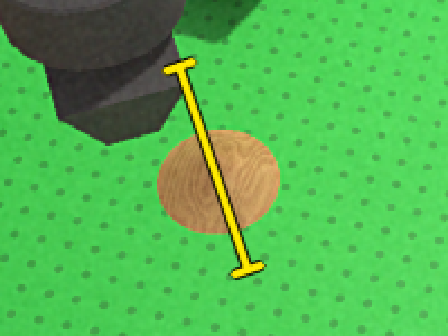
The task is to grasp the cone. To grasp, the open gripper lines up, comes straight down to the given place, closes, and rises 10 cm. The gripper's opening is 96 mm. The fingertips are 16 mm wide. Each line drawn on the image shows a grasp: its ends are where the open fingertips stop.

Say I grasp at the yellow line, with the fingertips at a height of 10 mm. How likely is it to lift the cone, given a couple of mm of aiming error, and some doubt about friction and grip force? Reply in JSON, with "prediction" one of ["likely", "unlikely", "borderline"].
{"prediction": "unlikely"}
